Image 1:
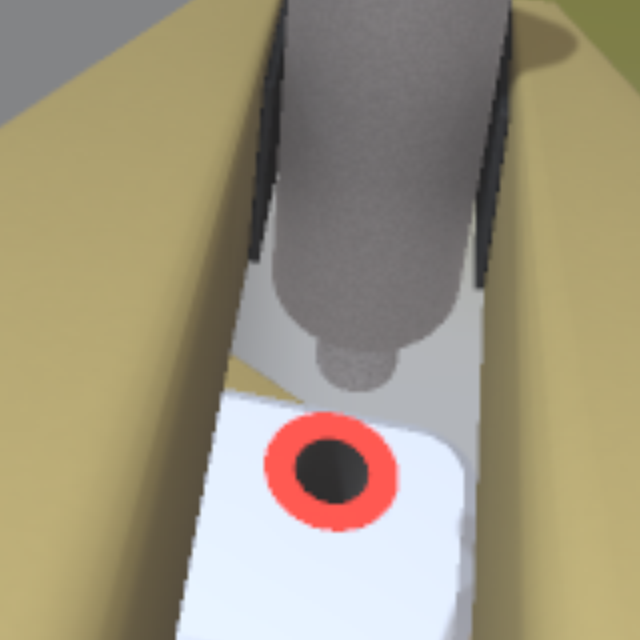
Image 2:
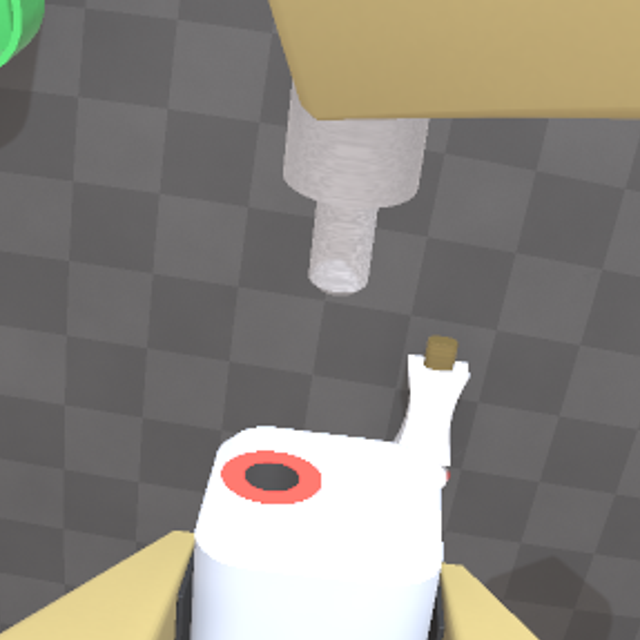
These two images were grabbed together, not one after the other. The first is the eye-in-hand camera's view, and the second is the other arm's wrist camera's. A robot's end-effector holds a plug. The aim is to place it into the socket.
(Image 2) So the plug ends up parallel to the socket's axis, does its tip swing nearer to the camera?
yes

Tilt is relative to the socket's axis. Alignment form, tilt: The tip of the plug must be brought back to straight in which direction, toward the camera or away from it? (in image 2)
The tip must be brought back 7.5° toward the camera.

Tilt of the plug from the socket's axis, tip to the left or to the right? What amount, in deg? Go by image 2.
0.2° right

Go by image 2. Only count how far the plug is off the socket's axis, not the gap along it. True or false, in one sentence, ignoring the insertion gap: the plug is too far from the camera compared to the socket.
False, it is not too far from the camera.

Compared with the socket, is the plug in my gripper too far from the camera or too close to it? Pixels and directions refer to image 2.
It's too close to the camera.
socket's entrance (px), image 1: x=331, y=471
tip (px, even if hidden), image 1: x=355, y=364
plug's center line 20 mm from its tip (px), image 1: x=376, y=188
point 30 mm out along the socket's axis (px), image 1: x=412, y=260
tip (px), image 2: x=337, y=285
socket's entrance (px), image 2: x=271, y=476
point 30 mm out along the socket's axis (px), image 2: x=300, y=200
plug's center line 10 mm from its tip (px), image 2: x=349, y=188
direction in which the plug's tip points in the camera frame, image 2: [-0.14, 0.79, 0.60]
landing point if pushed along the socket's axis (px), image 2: x=312, y=492
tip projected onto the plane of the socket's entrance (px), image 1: x=299, y=514

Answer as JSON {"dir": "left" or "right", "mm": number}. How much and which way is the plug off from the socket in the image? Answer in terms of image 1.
{"dir": "left", "mm": 1}

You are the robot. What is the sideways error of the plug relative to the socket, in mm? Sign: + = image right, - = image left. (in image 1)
-1 mm
